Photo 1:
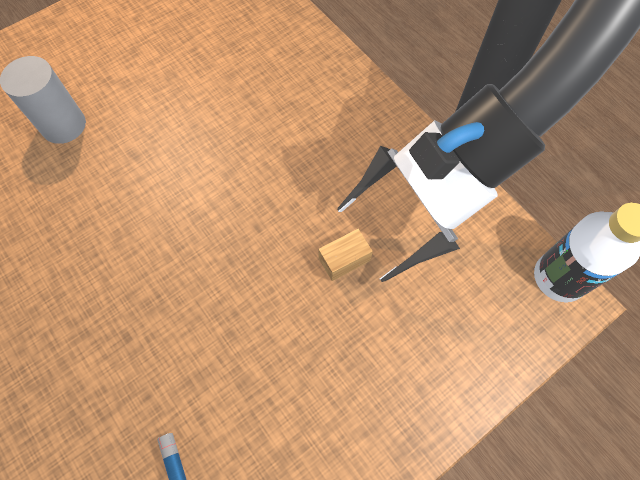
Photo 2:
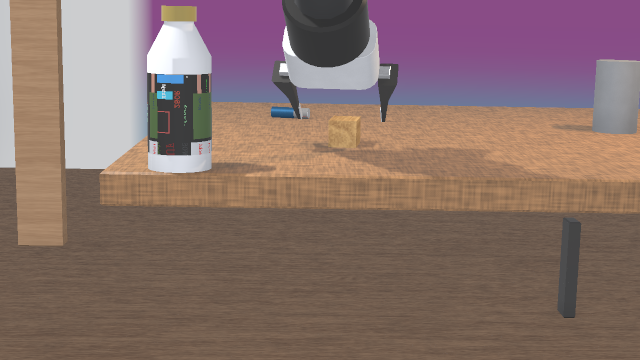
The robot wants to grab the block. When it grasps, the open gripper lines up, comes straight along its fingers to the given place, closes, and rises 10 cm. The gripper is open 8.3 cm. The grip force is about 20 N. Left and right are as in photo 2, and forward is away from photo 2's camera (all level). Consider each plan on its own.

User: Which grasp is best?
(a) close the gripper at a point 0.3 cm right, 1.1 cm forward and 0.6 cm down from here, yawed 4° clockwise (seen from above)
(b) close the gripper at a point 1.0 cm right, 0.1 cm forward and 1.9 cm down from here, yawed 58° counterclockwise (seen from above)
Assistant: (a)

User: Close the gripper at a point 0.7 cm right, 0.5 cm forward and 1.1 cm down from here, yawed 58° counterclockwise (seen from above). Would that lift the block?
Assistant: No

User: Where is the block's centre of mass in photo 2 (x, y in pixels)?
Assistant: (344, 131)

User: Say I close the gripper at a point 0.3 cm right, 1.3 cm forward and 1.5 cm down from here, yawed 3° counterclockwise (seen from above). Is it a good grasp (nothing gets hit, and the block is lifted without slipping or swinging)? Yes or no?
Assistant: Yes

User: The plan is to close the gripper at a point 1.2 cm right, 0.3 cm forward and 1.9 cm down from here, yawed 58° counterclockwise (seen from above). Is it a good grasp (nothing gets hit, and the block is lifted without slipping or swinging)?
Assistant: No.

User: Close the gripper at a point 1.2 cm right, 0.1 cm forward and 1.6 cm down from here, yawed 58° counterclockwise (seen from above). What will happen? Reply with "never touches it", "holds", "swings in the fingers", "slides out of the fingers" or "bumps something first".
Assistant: slides out of the fingers

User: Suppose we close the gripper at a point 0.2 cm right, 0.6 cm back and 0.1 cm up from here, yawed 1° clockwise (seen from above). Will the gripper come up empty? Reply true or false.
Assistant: true

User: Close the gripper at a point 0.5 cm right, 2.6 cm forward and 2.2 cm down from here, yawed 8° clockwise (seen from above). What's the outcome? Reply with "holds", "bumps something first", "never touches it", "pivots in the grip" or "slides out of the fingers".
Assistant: holds

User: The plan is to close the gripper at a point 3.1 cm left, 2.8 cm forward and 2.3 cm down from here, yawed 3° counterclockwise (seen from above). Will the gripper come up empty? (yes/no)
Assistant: yes

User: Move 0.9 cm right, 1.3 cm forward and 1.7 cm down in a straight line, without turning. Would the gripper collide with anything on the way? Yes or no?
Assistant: No
